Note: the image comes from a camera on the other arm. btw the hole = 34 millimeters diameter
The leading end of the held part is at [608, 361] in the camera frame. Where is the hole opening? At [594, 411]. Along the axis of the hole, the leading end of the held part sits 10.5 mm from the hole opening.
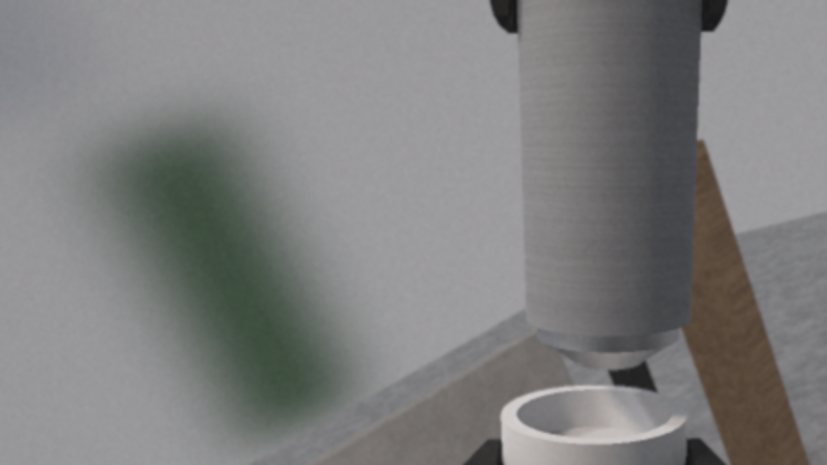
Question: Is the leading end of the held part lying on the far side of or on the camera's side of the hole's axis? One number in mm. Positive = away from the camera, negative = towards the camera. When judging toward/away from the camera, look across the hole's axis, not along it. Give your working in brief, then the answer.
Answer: Tip at [608, 361], hole at [594, 411]
Gap along the axis ≈ 10.5 mm
Pushed straight in, it lands at [608, 407]
Its miss has a component of 4.5 px away from the camera
Scale that way ≈ 1.41 px/mm
Offset = 4.5 / 1.41 = 3.2 mm
So: +3.2
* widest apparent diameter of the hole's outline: 156 px
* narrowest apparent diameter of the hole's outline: 49 px
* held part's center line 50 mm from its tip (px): [609, 116]
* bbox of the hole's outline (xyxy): [516, 389, 672, 438]
